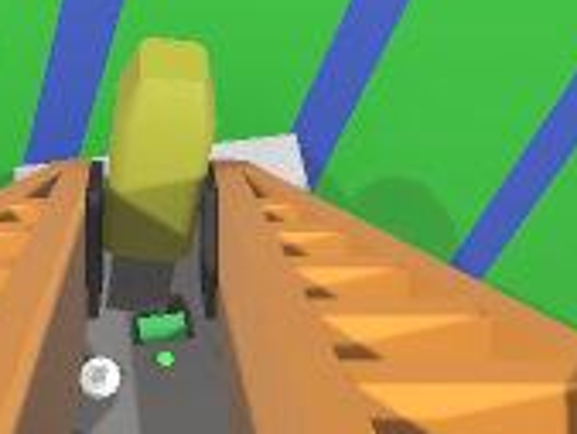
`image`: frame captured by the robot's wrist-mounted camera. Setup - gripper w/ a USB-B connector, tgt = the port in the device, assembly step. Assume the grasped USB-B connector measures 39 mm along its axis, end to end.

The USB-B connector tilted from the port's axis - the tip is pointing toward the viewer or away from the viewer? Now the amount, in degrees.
toward, 4 degrees

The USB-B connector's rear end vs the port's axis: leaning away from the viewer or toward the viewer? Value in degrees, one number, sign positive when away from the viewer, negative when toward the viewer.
4
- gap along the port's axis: 0.0068 m
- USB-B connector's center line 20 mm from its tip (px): (153, 182)
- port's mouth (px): (161, 318)

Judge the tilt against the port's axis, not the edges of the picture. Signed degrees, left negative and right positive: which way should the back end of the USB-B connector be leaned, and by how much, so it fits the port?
-13°
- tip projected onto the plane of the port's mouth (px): (140, 321)
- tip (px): (135, 291)

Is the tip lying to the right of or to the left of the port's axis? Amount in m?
left, 0.0029 m
